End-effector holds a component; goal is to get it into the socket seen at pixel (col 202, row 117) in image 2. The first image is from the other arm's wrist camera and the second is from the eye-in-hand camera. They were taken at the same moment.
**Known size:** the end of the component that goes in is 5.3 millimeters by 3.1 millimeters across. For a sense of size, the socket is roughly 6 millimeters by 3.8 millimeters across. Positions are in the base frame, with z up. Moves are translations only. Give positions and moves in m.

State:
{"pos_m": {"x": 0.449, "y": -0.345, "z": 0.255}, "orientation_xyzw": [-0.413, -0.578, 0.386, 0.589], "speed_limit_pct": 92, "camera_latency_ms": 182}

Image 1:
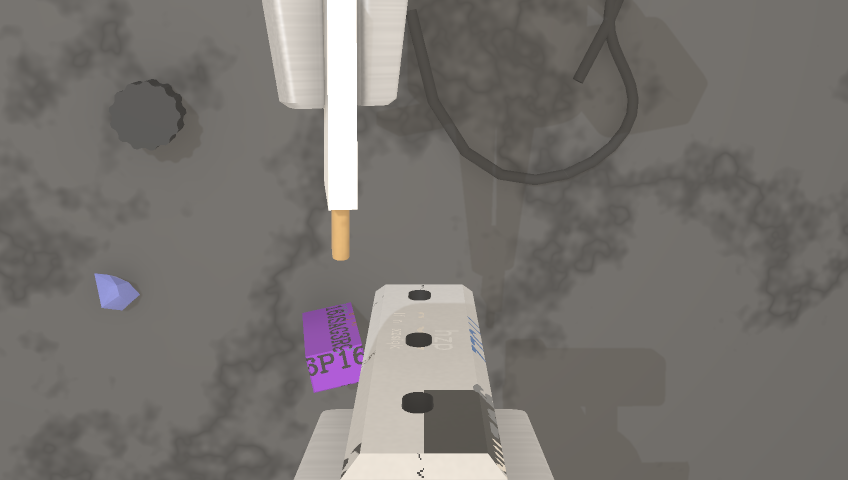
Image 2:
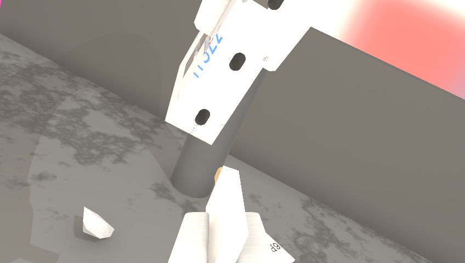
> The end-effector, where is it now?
{"x": 0.449, "y": -0.345, "z": 0.255}
